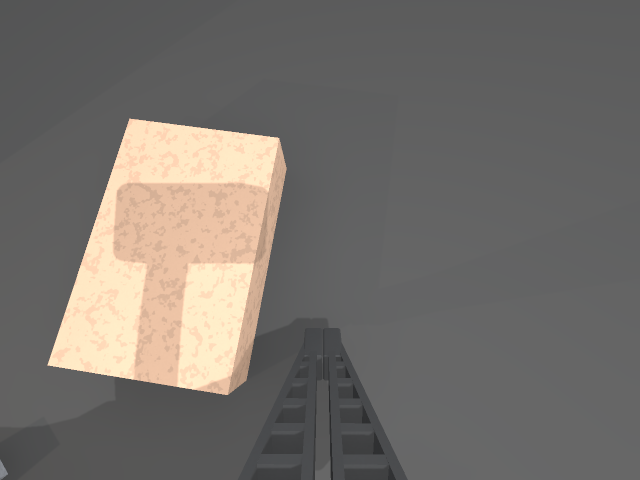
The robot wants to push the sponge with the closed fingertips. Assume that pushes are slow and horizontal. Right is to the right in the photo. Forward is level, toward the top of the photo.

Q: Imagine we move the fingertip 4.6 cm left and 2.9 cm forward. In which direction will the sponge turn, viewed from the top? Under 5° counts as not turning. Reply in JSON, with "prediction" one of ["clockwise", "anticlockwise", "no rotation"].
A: {"prediction": "no rotation"}
